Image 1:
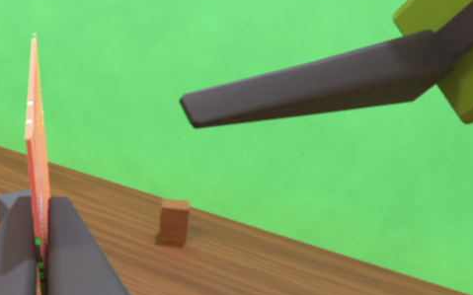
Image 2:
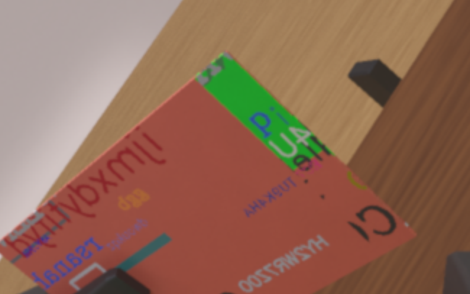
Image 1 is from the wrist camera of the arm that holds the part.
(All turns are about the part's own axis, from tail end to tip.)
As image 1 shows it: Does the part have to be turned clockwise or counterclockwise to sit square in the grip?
Clockwise
